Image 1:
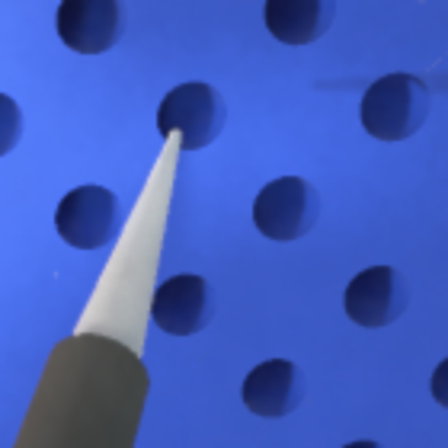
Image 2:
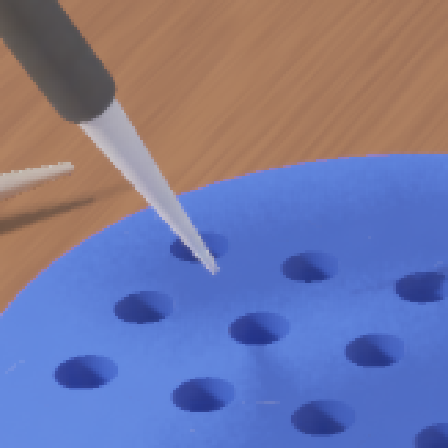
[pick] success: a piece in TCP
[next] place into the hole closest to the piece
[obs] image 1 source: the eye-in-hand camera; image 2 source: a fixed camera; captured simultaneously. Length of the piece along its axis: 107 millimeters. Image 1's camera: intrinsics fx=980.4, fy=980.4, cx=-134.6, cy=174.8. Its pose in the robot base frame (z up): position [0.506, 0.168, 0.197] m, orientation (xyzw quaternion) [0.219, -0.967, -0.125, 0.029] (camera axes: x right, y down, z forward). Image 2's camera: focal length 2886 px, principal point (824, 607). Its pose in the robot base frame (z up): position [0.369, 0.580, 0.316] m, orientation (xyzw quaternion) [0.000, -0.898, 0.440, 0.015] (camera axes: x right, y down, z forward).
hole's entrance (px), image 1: (191, 116)
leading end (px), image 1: (175, 134)
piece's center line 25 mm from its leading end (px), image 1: (141, 238)
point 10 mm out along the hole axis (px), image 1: (215, 130)
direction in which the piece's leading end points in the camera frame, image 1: [0.40, -0.50, 0.77]
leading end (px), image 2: (214, 269)
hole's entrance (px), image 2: (259, 328)
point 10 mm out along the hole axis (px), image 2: (253, 276)
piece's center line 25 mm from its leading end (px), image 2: (150, 183)
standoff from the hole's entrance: 12.9 mm
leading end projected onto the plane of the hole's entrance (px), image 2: (222, 336)
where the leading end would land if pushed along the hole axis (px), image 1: (148, 115)
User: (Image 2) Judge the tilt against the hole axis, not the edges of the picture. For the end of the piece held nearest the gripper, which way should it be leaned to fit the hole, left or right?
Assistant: right
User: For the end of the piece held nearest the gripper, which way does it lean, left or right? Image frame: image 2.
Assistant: left
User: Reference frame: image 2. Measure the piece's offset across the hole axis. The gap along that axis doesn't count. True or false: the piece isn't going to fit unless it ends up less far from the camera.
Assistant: False
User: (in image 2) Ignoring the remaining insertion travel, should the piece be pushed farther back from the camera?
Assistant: Yes.
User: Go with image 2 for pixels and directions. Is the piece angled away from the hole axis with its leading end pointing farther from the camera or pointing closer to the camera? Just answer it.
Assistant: farther
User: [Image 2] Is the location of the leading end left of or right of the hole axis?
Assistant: left
